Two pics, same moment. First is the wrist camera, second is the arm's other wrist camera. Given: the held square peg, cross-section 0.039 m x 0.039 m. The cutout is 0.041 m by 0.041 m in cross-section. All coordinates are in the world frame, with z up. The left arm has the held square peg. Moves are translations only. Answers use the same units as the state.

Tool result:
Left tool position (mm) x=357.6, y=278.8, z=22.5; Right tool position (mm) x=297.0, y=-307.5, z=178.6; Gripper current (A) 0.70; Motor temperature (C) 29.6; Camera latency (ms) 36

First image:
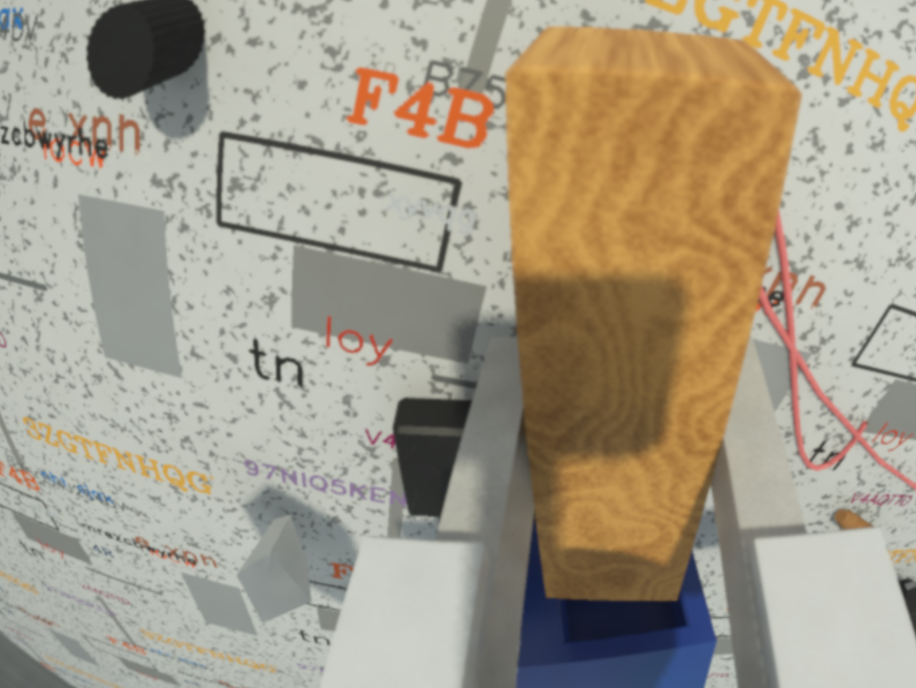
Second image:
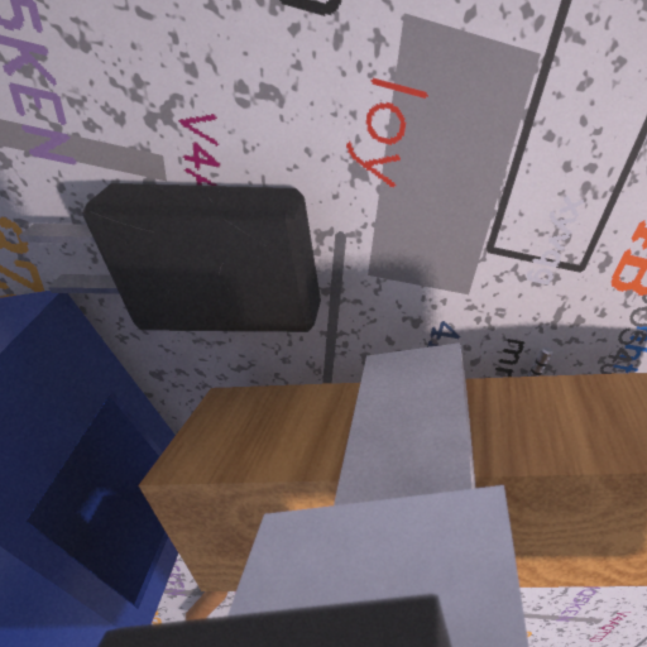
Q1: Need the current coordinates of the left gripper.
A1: x=357.6, y=278.8, z=22.5
